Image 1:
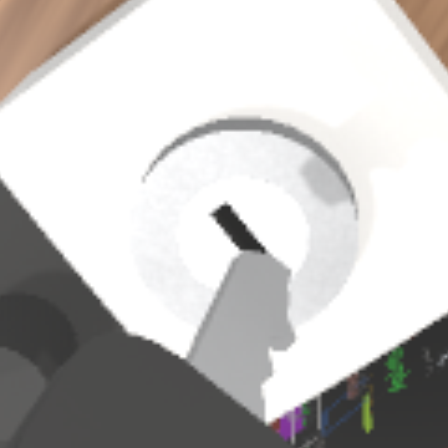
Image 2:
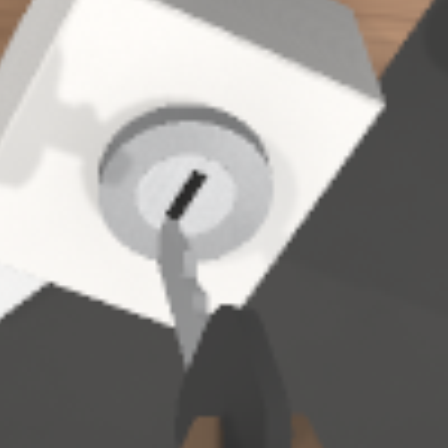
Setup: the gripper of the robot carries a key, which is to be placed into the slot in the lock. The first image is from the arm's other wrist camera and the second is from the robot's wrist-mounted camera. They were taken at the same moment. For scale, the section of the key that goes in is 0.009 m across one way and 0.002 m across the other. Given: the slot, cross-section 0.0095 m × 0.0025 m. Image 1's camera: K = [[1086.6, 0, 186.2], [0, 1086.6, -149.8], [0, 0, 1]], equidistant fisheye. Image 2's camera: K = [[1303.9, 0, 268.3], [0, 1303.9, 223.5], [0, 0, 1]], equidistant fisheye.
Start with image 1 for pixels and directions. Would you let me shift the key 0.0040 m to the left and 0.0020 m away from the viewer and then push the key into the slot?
No. Tilt the key's tail end 8° to the right and 6° toward the viewer, pivoting on its tip. Turn it 12° clockwise, as seen from its tail end. Then make that move, and slide it straight in.
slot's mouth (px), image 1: (243, 238)
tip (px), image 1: (276, 268)
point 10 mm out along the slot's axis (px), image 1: (236, 274)
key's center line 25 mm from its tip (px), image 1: (220, 409)
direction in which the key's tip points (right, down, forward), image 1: [0.26, -0.14, 0.96]
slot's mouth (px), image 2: (185, 195)
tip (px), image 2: (168, 225)
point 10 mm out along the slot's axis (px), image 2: (189, 236)
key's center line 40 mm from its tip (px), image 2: (232, 445)
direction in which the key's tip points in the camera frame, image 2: [-0.25, -0.66, 0.71]
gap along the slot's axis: 0.0116 m
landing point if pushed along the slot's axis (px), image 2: (165, 179)
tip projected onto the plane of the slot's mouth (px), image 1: (280, 227)
